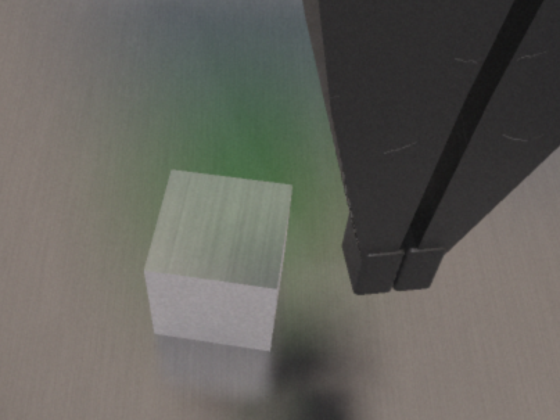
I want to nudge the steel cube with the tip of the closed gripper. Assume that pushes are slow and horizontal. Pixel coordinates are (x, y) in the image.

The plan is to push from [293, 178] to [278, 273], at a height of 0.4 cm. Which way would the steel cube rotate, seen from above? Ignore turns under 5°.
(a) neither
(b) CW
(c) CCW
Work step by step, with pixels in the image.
In the image, it goes mostly down.
The center of mass is at [221, 261]. Projected to the push's height, it's at [221, 284].
The push's line passes right of the center of mass.
Pushing down, right of the center of mass, turns it clockwise.
Answer: b
